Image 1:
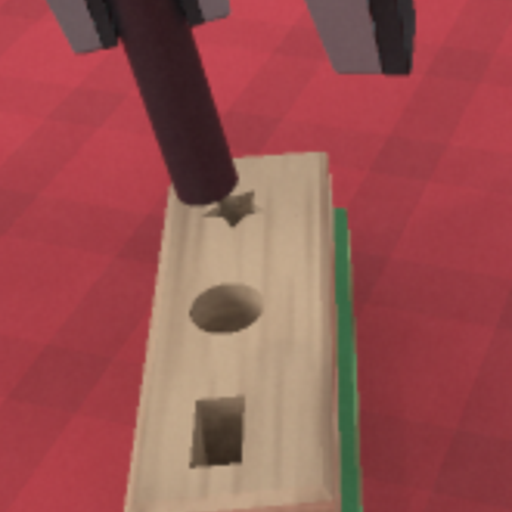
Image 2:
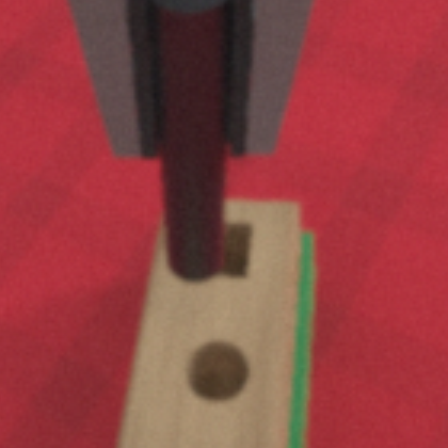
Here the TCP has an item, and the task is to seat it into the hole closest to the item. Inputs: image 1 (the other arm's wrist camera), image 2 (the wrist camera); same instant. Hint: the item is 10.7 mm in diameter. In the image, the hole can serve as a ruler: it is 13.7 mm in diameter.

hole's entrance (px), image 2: (217, 370)
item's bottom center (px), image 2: (195, 258)
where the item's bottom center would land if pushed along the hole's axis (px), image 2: (216, 338)

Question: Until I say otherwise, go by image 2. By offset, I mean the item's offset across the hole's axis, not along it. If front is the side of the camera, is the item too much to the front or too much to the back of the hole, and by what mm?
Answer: Too much to the back, 7 mm.

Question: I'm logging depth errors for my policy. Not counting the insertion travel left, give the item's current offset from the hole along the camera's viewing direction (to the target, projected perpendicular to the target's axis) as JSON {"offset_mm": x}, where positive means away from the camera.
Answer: {"offset_mm": 7}
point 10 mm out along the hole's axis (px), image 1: (220, 267)
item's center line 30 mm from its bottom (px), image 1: (158, 39)
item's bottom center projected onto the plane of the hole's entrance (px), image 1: (230, 335)
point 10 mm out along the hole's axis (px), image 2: (211, 351)
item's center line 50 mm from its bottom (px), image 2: (191, 58)

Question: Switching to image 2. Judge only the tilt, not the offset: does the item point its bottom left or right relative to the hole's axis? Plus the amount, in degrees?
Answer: left, 8°

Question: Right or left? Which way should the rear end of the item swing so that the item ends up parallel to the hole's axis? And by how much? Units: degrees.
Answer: left, 8°
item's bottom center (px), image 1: (206, 184)

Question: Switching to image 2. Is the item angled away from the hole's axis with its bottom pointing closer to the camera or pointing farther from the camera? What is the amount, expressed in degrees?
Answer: 0°

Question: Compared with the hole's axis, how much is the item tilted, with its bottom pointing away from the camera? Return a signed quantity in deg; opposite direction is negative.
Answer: 0
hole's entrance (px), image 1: (227, 308)

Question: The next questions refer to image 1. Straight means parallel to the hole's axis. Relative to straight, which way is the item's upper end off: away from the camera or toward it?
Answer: Its upper end is off toward the camera.

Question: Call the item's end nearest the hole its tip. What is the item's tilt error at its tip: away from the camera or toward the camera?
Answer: The tip is off by 2° away from the camera.
